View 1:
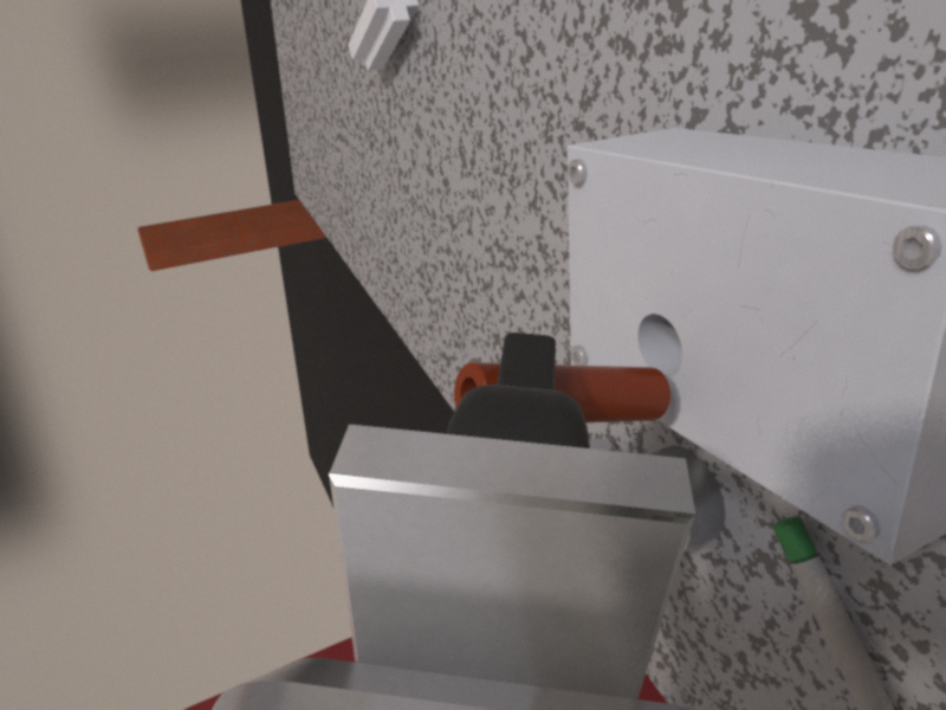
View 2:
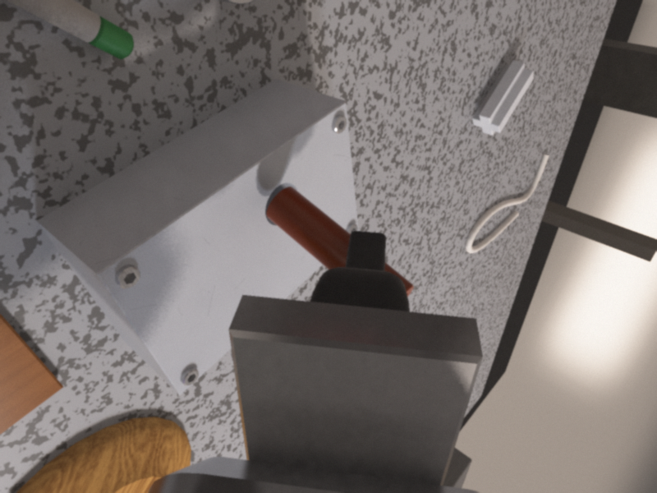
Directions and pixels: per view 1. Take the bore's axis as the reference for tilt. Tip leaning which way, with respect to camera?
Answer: Away from the camera.
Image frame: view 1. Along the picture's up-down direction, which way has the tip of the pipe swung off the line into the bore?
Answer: Downward
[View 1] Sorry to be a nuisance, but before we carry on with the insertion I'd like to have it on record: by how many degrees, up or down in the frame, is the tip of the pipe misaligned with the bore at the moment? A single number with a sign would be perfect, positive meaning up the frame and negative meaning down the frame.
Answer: -14°
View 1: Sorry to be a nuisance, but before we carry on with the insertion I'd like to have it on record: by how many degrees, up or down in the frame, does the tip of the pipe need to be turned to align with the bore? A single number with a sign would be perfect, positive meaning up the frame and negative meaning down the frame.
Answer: +14°
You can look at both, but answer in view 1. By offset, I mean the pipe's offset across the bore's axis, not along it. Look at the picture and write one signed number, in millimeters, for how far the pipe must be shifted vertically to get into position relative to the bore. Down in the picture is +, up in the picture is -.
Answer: -9.4 mm
